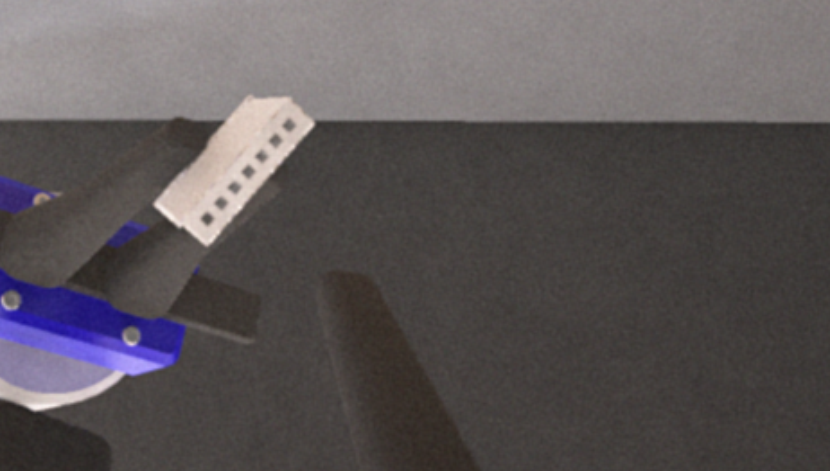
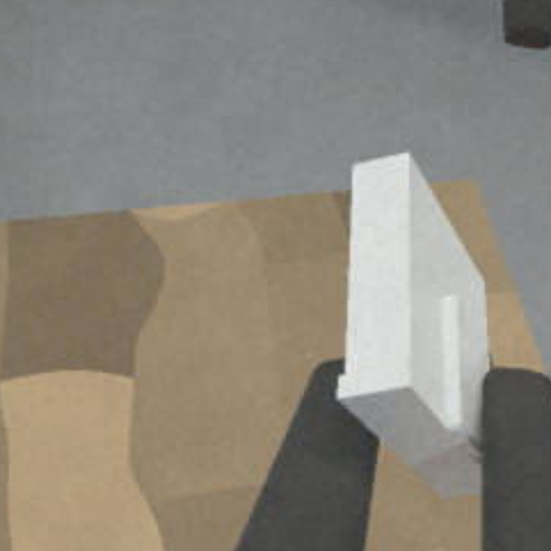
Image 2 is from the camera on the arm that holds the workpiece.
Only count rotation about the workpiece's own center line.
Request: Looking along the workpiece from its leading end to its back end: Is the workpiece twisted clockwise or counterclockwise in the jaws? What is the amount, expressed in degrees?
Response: 21.0° clockwise

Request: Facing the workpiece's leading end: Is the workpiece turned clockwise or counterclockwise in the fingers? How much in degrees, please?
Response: 21.0° clockwise

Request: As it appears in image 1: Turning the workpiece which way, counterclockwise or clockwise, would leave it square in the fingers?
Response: counterclockwise

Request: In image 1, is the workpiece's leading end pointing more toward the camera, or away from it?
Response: toward
